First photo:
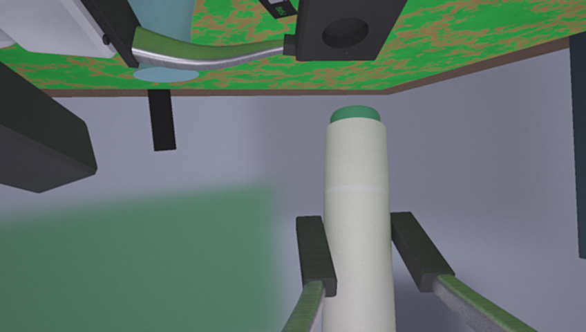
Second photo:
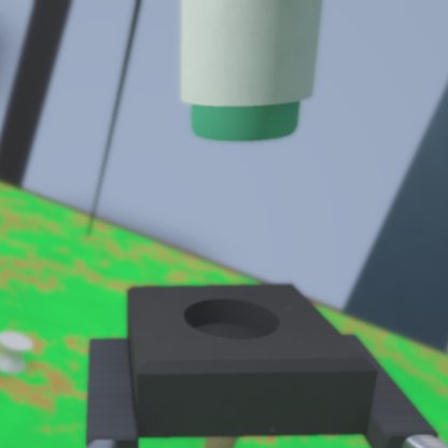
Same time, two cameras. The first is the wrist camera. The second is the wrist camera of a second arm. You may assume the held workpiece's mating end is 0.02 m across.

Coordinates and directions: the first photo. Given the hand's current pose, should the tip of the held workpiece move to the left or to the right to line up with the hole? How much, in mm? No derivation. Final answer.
0.2 mm left
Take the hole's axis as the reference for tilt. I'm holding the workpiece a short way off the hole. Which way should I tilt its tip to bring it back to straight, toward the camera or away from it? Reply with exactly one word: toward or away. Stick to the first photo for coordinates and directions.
toward
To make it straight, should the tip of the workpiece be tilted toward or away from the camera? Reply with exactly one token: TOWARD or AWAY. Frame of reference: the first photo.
TOWARD
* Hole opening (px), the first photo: (344, 33)
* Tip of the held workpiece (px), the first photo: (354, 116)
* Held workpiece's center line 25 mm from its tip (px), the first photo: (355, 174)
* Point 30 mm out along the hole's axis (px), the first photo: (351, 94)
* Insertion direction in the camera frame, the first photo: [-0.04, -0.96, 0.27]
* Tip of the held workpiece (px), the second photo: (243, 131)
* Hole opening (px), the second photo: (230, 317)
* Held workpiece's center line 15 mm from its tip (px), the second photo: (247, 48)
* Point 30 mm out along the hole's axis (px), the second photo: (240, 182)
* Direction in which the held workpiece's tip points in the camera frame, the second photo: [0.06, 0.91, 0.42]
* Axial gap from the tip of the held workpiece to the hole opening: 40.0 mm
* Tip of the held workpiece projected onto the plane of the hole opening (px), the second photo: (229, 317)
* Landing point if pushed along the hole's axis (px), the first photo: (345, 33)
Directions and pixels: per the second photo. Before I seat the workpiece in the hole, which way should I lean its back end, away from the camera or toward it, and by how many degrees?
Away from the camera, by 6 degrees.
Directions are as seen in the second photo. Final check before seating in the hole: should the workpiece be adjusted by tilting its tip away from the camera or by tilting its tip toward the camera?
It should be adjusted by tilting its tip 6° toward the camera.
